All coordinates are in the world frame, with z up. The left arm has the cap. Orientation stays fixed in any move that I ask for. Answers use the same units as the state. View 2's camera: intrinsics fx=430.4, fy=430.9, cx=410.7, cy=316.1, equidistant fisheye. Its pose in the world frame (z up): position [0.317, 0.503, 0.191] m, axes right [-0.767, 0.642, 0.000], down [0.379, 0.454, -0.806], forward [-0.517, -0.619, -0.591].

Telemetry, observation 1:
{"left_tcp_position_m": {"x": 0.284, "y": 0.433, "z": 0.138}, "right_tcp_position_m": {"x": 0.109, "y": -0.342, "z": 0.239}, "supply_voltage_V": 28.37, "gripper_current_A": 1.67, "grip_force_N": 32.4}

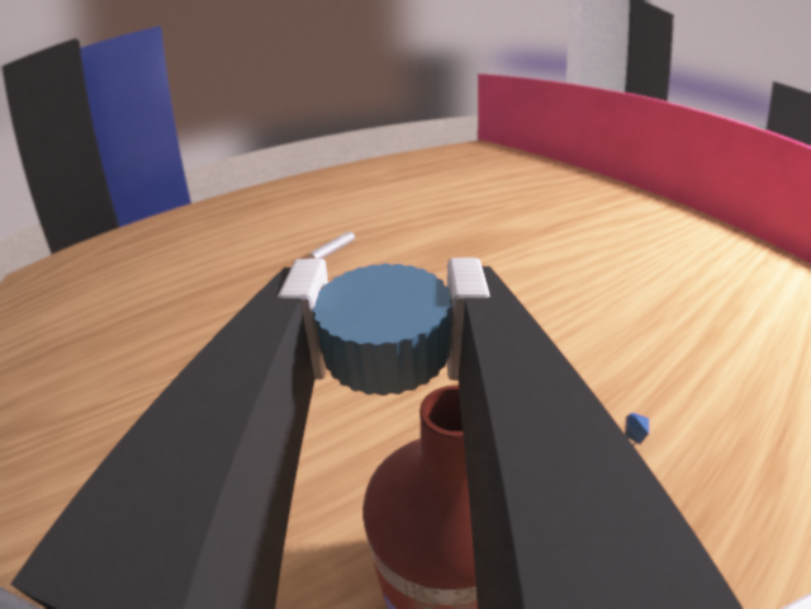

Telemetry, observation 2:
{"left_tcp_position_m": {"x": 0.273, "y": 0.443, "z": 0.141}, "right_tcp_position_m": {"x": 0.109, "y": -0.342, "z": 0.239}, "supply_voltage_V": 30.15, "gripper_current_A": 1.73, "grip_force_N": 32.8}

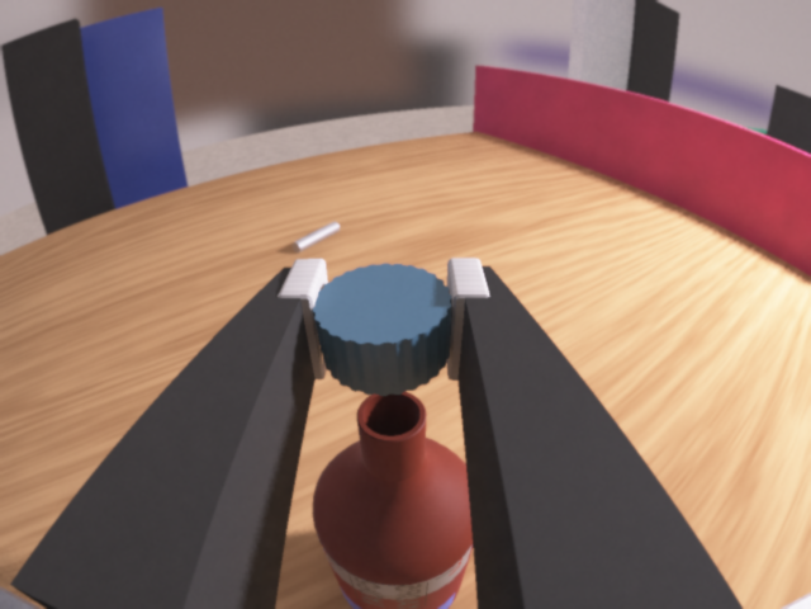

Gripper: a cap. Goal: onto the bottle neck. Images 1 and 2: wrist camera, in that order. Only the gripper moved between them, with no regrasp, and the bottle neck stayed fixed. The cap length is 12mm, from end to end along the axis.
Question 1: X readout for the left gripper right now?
0.273
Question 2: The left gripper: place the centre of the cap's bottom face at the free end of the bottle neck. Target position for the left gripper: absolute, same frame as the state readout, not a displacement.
{"x": 0.270, "y": 0.439, "z": 0.116}
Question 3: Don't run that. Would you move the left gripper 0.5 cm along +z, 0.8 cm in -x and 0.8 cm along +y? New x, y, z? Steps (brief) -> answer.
Now at {"x": 0.273, "y": 0.443, "z": 0.141}
Move by {"x": -0.008, "y": 0.008, "z": 0.005}
x: 0.273 - 0.008 = 0.265
y: 0.443 + 0.008 = 0.451
z: 0.141 + 0.005 = 0.146
So: {"x": 0.265, "y": 0.451, "z": 0.146}
